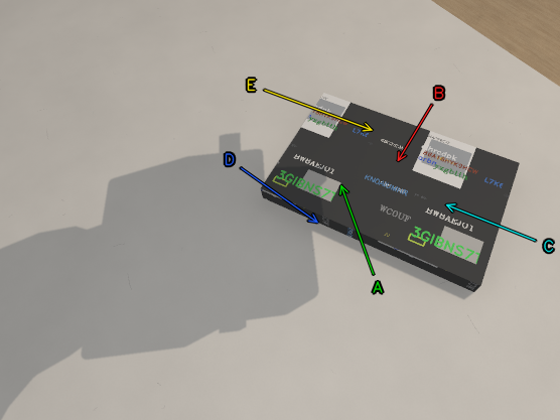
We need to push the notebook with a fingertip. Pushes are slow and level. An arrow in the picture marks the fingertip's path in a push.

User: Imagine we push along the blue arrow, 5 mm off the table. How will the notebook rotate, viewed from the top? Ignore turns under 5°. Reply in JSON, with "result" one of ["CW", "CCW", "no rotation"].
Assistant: {"result": "CCW"}

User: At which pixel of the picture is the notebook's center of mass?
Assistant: [390, 180]

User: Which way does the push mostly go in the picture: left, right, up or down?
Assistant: right

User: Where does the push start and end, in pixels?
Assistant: From [240, 168] to [317, 222]
